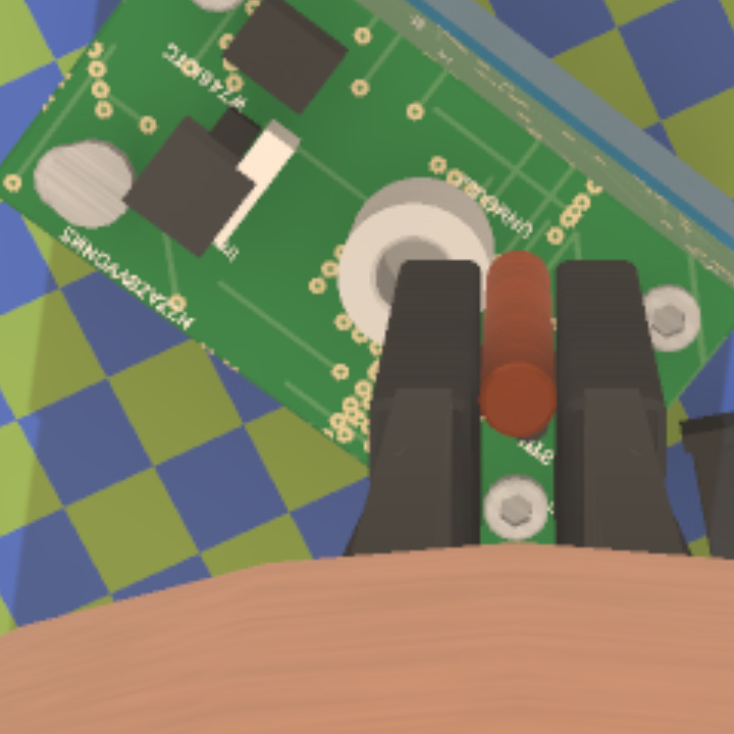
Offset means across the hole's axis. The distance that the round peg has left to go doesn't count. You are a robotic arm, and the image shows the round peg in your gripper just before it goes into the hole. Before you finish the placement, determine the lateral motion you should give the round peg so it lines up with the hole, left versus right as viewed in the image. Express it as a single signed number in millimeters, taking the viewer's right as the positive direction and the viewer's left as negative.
-8.9 mm
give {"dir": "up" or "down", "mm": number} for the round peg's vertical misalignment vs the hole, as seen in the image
{"dir": "up", "mm": 2.0}
